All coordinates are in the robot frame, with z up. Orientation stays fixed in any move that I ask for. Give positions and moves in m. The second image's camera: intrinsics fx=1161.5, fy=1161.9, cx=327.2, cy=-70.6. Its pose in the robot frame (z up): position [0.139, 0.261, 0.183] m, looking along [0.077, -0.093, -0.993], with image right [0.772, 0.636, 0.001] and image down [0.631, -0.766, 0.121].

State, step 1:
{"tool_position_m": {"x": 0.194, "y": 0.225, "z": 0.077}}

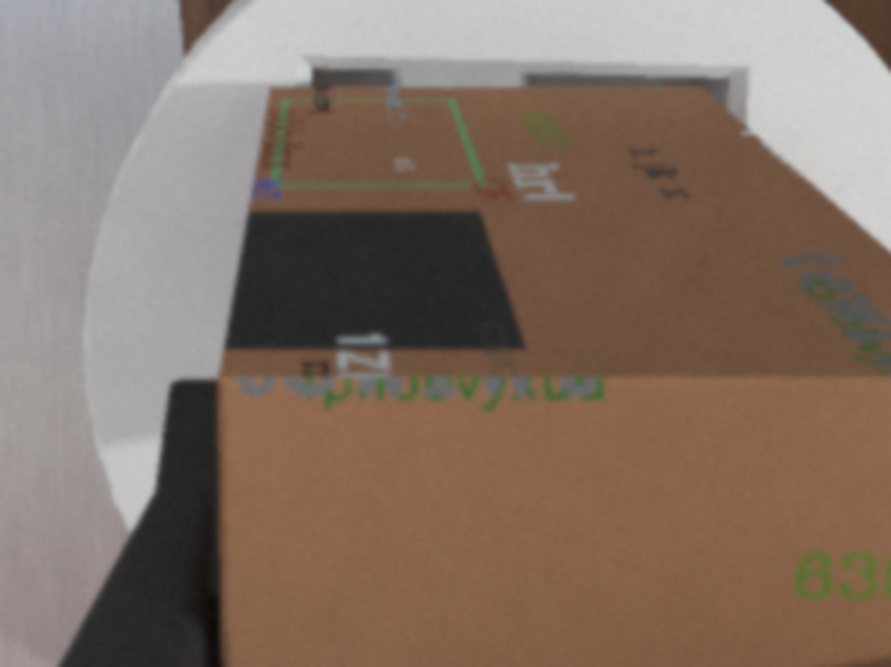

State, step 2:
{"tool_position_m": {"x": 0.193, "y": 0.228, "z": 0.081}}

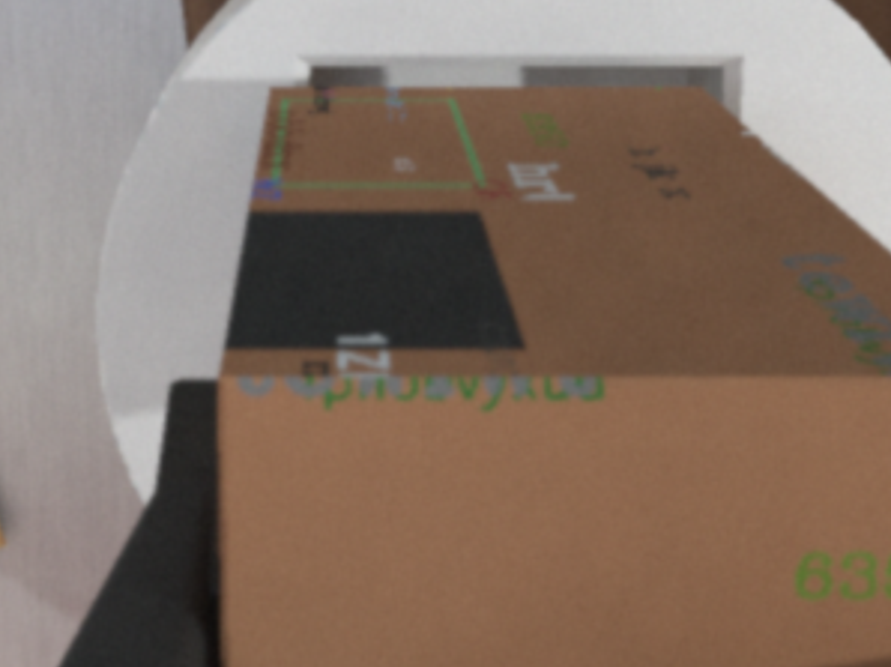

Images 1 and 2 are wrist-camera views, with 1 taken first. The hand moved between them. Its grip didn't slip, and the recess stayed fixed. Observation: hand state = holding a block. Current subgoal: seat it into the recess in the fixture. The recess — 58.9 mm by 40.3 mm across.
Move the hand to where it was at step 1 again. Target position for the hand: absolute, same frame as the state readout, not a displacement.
{"x": 0.194, "y": 0.225, "z": 0.077}
